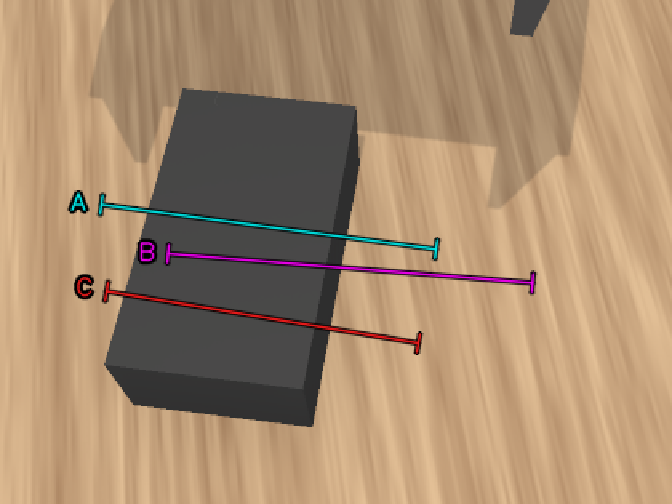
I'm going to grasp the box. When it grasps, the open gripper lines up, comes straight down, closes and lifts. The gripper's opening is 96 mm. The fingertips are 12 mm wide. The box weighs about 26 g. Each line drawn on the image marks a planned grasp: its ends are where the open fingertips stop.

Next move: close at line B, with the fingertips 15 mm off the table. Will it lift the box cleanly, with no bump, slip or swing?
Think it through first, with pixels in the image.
Open fingertips: [168, 253] and [532, 282]
Way in: a finger hits the box at [149, 211].
Answer: No
